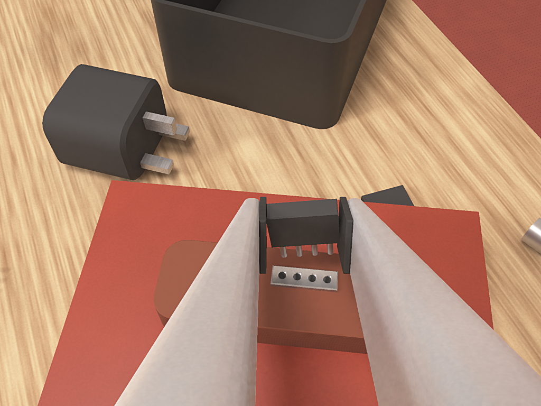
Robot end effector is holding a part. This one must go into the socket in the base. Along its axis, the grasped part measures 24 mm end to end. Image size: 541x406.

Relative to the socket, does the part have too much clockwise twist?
No.
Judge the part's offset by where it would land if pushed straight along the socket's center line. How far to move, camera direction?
4 mm toward the camera.
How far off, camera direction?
4 mm too far from the camera.
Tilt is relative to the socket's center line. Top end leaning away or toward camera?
away
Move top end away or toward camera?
toward
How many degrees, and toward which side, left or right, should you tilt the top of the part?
8 degrees, right
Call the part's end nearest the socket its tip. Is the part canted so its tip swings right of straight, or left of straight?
Right
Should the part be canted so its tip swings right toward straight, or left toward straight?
Left
